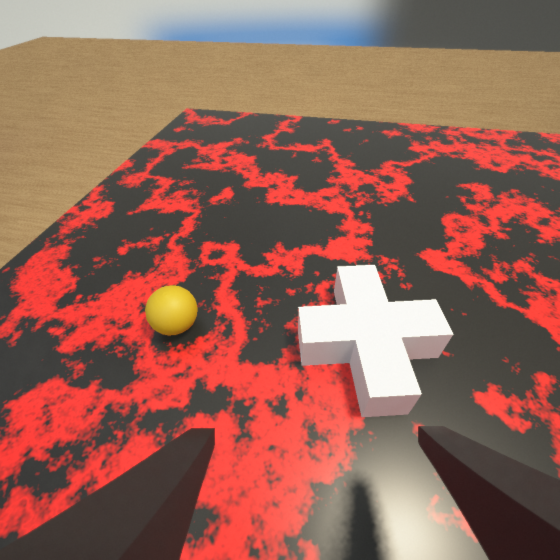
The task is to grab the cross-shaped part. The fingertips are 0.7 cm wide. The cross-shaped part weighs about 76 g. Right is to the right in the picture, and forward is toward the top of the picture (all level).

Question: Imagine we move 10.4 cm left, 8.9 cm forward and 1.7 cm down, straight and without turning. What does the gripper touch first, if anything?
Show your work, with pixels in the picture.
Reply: Path of the gripper's tip: (316, 435) to (120, 282)
Height above the table: 5.4 cm to 3.7 cm
Nothing is in the way.
Answer: Nothing

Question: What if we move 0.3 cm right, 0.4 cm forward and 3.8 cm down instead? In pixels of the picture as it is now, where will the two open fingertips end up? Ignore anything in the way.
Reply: (236, 455) and (397, 454)

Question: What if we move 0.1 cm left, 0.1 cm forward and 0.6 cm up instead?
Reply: (208, 427) and (418, 425)

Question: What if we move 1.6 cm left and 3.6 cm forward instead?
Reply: (187, 347) and (354, 345)
